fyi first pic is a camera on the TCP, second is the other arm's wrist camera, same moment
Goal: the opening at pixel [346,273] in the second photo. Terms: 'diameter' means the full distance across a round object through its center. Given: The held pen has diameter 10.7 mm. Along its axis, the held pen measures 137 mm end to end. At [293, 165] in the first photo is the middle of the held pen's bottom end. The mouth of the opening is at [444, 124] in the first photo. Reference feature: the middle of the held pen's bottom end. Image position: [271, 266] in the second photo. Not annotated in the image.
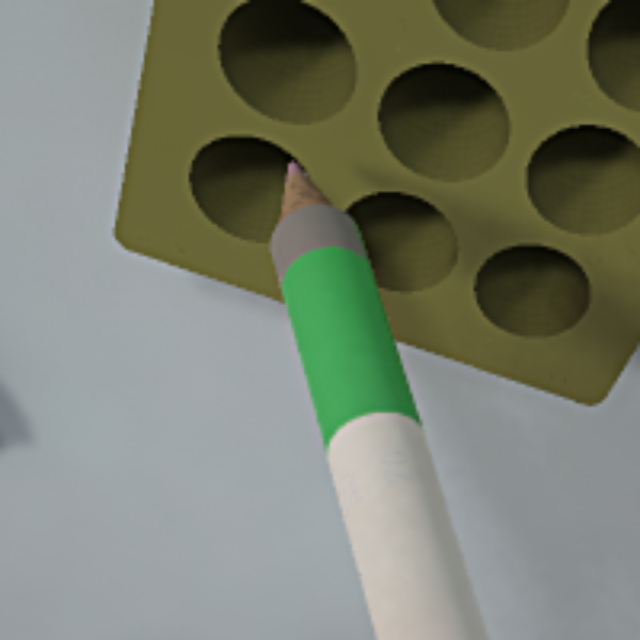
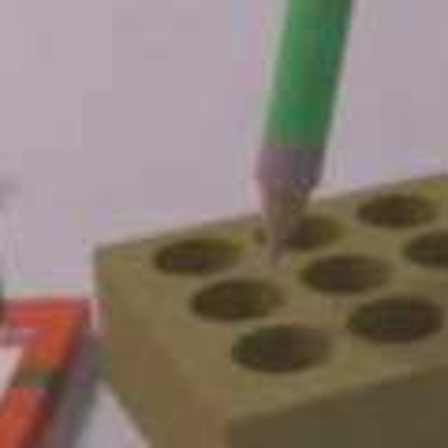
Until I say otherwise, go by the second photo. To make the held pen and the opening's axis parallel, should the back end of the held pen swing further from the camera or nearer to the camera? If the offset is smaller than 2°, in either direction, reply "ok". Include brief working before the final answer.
If it were straight, the held pen would be seen about 65° from end-on
It's seen about 77° from end-on
Its back end leans 77 - 65 = 12° further from the camera, so its leading end points nearer to the camera
=> nearer
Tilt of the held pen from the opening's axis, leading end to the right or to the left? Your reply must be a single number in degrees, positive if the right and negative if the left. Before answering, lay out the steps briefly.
Leading end at [271, 266]
30 mm back along its center line: [305, 85]
If it were straight, that would be at [259, 90]
The difference has a component of 45.4 px to the right
At about 6.39 px/mm, that's 45.4 / 6.39 = 7.1 mm
Its back end leans asin(7.1 / 30) = 14° that way, so its leading end points to the left
=> -14
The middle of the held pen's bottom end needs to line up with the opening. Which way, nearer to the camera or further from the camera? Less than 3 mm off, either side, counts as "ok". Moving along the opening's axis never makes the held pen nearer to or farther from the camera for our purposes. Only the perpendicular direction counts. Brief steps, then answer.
The second photo: leading end at [271, 266], opening at [346, 273]
The first photo: leading end at [293, 165], opening at [444, 124]
Let g be the gap along the axis, d the offset away from the second photo's camera, and s the offset to the right in the second photo
s ≈ -12.4 mm
In the second photo it looks 1.8 mm out along the axis: 0.9 g + 0.43 d + 0.01 s = 1.8
In the first photo it looks 7.8 mm out along the axis: 0.58 g - 0.67 d + 0.46 s = 7.8
Solving: g = 8.3 mm, d = -12.9 mm
=> further
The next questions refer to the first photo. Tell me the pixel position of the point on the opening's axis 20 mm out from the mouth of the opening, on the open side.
[431, 231]
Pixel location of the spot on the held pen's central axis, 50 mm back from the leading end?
[382, 468]
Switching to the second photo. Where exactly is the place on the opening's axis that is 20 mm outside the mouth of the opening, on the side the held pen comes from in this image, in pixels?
[341, 165]
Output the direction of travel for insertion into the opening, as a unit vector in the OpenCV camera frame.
[0.03, 0.93, 0.36]
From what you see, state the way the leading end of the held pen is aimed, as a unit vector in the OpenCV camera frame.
[-0.19, 0.97, 0.14]
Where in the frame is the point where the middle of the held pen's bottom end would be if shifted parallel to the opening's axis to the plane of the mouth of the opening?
[274, 312]
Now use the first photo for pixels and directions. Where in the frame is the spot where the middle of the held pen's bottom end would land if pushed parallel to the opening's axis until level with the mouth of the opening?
[301, 123]
